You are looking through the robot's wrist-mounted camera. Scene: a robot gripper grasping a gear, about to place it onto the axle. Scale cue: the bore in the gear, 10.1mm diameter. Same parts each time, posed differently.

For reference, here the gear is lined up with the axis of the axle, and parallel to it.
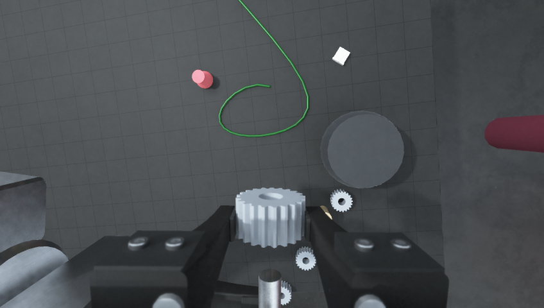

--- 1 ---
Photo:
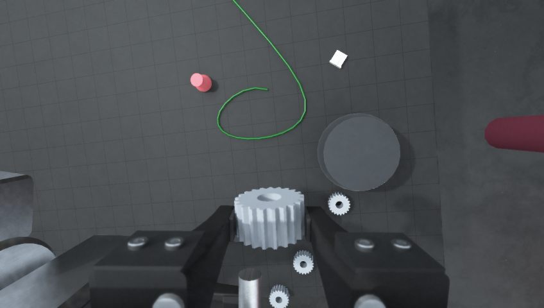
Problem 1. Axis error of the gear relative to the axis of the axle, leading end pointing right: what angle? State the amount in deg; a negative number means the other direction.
3.6
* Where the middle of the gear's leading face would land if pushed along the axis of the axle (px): (270, 274)

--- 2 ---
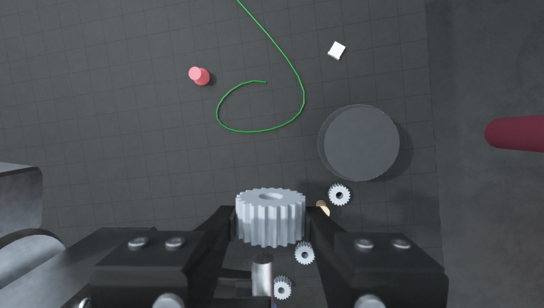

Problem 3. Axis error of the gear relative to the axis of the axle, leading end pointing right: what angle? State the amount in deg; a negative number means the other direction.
-0.9
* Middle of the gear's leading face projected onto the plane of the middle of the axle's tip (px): (270, 261)

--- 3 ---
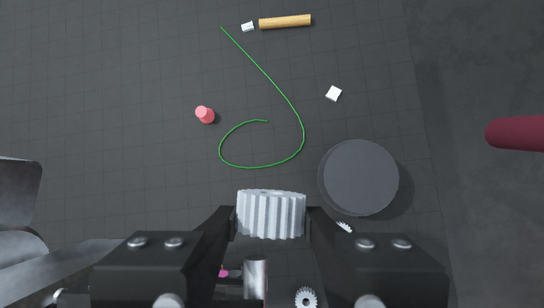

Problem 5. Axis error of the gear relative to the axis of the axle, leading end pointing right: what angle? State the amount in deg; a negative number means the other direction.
-3.1
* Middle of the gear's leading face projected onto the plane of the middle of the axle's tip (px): (269, 256)

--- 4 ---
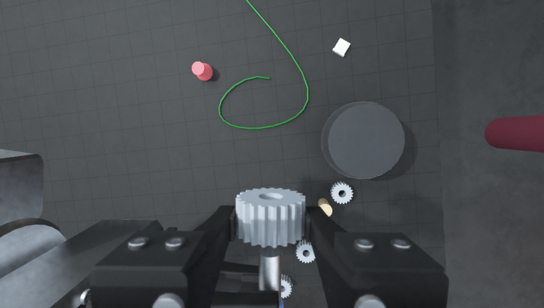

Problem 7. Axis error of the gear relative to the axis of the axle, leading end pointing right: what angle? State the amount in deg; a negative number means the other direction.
-0.1
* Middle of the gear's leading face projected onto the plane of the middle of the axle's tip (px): (270, 251)

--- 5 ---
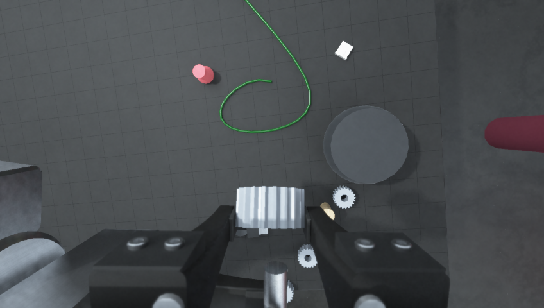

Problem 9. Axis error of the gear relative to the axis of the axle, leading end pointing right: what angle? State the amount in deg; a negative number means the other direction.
-0.2
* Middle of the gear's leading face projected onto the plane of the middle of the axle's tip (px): (269, 263)

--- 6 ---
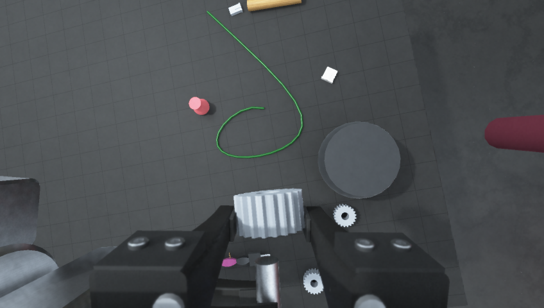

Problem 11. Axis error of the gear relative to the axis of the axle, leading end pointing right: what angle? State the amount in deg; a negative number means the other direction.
2.0
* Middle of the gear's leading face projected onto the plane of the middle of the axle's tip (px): (273, 258)

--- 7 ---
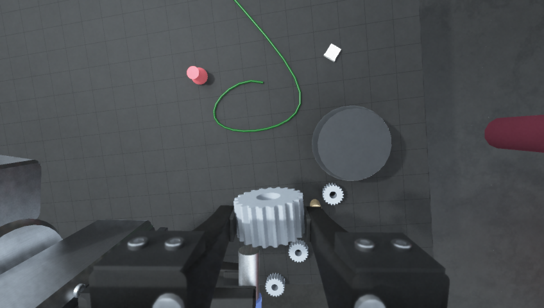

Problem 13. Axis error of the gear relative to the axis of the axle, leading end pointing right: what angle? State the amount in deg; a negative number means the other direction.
5.5
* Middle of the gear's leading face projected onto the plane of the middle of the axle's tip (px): (271, 260)
